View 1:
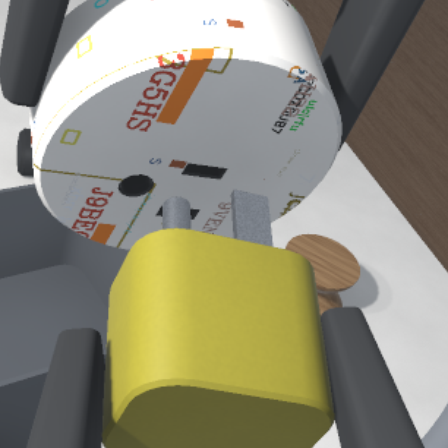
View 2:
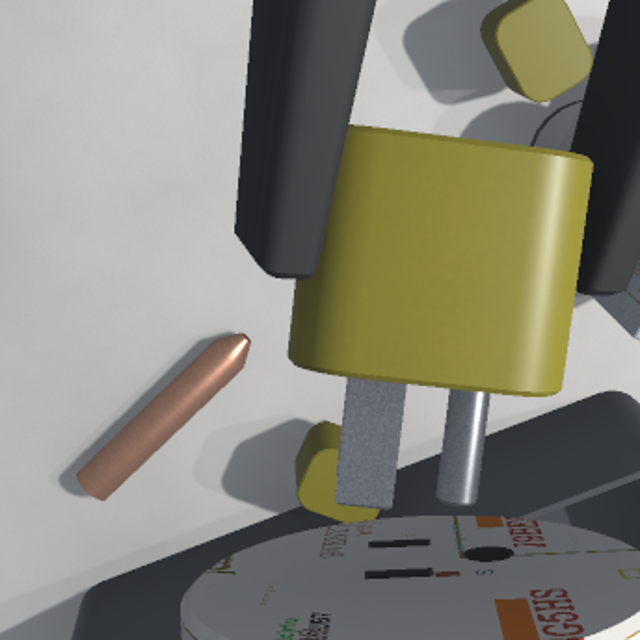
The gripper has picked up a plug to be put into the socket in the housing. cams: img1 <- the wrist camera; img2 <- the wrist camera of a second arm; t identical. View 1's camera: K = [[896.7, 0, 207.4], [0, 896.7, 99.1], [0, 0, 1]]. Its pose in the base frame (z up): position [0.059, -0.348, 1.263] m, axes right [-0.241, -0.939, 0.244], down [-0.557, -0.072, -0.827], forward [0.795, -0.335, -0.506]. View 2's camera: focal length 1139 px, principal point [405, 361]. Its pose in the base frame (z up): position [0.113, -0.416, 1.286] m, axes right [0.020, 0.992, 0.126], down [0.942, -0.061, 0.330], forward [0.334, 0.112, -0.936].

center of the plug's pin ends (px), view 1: [208, 210]
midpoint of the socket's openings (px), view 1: [165, 189]
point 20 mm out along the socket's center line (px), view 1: [183, 282]
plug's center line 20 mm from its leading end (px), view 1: [212, 308]
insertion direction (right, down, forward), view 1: [-0.18, -0.73, 0.66]
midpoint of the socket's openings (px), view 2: [440, 556]
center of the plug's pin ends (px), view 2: [406, 497]
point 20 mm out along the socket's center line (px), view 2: [433, 396]
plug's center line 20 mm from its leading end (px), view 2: [426, 328]
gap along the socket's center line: 9.3 mm
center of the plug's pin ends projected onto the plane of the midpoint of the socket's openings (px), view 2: [409, 574]
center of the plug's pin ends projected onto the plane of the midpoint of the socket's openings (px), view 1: [199, 169]
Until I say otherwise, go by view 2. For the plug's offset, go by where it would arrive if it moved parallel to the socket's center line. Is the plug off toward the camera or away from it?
toward
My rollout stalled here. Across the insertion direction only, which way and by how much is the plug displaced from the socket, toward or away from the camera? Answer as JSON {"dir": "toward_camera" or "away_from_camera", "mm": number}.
{"dir": "toward_camera", "mm": 6.8}
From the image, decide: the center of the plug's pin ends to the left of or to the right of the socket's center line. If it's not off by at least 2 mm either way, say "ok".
left
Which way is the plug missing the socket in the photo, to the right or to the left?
It's missing it to the left.
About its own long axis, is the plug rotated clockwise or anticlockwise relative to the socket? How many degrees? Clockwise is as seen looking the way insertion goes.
anticlockwise, 3°
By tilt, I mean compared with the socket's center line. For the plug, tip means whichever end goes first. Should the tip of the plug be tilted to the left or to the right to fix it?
The tip should be tilted to the right.
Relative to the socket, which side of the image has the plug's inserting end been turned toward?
Left
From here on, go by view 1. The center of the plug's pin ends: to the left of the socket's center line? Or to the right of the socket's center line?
right
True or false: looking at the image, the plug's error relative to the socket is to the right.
True
